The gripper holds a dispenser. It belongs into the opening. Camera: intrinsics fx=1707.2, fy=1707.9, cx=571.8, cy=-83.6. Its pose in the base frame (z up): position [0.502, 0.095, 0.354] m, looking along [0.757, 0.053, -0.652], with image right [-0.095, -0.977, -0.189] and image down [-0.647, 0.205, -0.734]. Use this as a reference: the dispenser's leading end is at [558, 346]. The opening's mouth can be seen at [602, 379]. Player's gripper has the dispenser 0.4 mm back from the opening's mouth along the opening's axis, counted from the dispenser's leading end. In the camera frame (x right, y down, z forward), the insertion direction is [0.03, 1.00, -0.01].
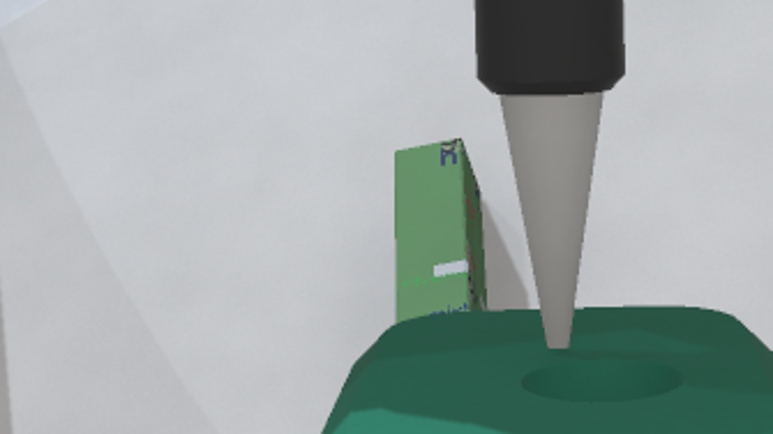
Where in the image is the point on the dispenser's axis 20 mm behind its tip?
[550, 59]

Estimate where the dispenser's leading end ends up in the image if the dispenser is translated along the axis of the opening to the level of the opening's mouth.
[558, 352]

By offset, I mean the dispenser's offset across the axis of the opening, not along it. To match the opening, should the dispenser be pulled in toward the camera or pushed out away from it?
Pulled in

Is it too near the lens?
No

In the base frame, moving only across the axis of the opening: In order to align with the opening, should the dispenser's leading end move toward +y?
no

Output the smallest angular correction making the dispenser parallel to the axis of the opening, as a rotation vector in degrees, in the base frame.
[0, 0, 0]

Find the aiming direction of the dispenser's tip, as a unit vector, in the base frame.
[-0.66, 0.18, -0.73]

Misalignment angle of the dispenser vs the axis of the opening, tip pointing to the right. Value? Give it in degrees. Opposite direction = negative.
0

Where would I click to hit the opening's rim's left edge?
[521, 382]

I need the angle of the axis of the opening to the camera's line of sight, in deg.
75 deg

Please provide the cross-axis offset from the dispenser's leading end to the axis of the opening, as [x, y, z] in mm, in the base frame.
[-6.0, -3.3, 4.5]

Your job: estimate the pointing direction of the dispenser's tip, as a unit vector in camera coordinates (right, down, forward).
[0.03, 1.00, -0.01]

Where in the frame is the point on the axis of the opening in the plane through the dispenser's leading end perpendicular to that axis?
[602, 373]

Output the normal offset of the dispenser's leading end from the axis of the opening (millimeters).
8.2 mm
